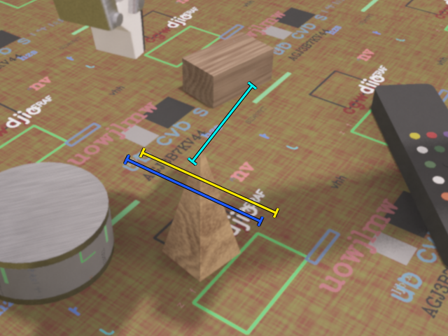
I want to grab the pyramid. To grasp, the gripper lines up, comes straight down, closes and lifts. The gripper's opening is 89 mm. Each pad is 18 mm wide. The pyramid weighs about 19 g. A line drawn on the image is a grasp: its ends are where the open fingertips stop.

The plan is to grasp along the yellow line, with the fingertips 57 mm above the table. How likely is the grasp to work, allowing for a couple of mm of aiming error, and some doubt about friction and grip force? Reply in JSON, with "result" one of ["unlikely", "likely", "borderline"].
{"result": "likely"}
